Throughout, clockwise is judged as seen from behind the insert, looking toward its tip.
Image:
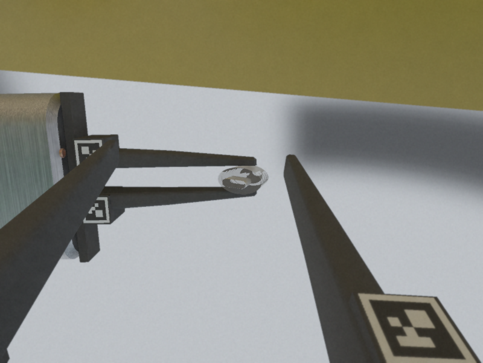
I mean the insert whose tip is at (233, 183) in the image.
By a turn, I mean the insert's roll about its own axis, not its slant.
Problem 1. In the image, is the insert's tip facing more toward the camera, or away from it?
Toward

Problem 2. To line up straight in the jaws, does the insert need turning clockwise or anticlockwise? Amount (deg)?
Clockwise, 7°

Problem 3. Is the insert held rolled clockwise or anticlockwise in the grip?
Anticlockwise
